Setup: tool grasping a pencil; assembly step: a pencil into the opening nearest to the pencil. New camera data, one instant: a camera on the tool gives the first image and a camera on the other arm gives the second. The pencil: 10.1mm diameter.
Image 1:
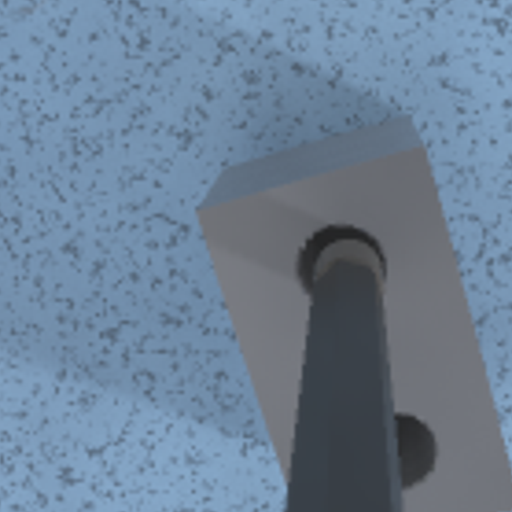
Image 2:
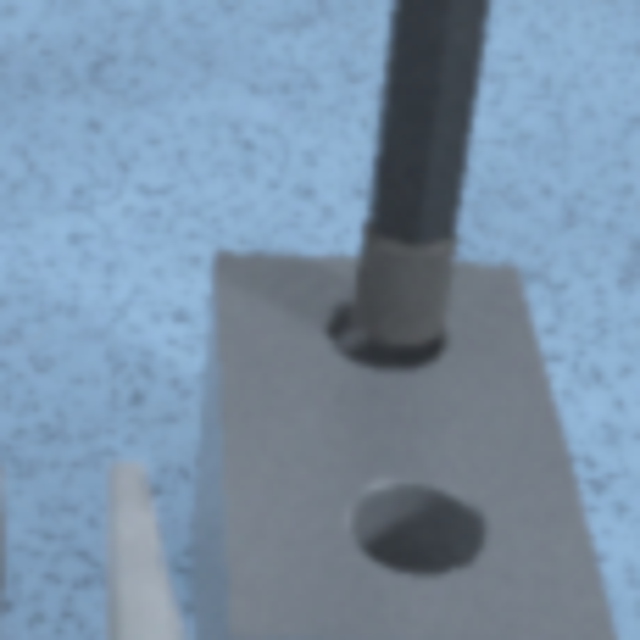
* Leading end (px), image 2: (397, 325)

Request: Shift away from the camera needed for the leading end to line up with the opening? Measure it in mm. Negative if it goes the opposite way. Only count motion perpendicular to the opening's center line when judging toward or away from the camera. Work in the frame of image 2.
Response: 0.2
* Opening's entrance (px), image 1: (341, 268)
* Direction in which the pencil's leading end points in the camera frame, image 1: [0.01, -0.32, 0.95]

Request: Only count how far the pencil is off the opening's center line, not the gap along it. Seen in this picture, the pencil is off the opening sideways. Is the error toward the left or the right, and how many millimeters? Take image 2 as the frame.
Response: Toward the right, 1.1 mm
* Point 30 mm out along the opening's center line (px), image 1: (340, 323)
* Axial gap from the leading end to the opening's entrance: 1.3 mm
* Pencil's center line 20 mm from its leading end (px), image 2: (419, 166)
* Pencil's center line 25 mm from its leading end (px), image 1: (348, 316)
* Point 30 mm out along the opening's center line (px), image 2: (420, 90)
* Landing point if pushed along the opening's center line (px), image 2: (395, 334)
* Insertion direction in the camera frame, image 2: [-0.03, 0.77, 0.63]

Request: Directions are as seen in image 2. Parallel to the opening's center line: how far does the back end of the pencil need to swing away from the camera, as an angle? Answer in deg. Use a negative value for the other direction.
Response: 0.0

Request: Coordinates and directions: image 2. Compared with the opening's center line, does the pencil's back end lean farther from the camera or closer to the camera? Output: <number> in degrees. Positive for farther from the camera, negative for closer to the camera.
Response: 0.0
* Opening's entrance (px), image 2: (385, 332)
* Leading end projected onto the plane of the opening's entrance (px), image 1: (348, 268)
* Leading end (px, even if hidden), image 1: (348, 270)
